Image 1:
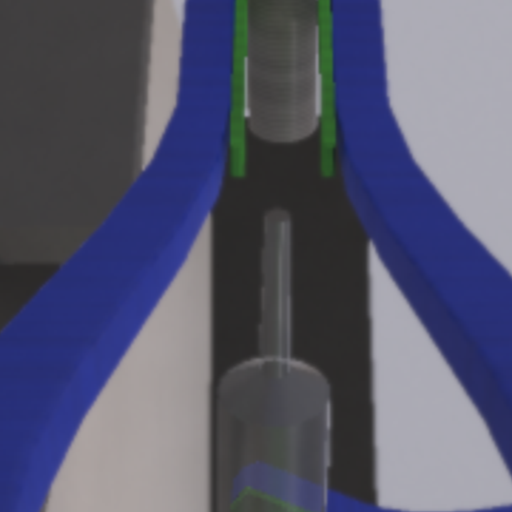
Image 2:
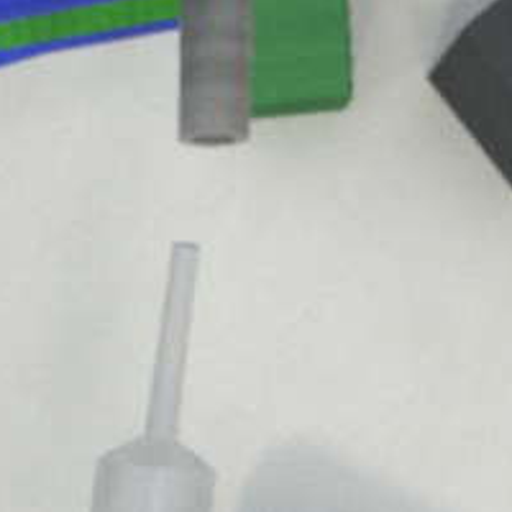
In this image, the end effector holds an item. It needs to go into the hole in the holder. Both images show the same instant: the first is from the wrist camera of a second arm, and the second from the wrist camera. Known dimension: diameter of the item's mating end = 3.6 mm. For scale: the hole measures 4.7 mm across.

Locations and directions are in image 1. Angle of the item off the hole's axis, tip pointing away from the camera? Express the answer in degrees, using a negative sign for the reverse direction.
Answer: +7.0
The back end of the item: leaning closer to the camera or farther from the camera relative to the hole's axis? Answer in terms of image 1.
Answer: closer
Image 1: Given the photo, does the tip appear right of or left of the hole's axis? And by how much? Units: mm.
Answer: left, 0.5 mm
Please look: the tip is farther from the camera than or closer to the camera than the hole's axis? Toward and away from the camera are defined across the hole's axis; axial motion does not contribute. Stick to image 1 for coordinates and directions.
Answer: closer
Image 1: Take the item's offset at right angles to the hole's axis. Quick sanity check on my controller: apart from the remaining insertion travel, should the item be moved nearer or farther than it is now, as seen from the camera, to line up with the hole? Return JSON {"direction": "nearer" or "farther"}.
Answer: {"direction": "farther"}
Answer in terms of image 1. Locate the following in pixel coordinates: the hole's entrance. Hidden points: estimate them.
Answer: (282,122)
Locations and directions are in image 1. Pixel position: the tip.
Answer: (277,215)
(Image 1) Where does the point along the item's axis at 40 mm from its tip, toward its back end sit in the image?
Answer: (271,503)
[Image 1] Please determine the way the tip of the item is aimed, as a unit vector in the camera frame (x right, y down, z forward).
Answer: [0.02, -0.93, -0.37]
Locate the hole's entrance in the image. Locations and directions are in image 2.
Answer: (213,139)
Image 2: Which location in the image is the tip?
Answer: (186,244)
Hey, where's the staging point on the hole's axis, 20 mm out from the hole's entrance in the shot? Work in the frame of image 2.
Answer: (210,333)
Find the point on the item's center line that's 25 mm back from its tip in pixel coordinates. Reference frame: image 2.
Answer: (155,477)
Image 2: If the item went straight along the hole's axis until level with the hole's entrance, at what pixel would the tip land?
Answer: (187,141)
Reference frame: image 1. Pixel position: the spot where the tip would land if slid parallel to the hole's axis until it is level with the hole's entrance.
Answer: (277,136)
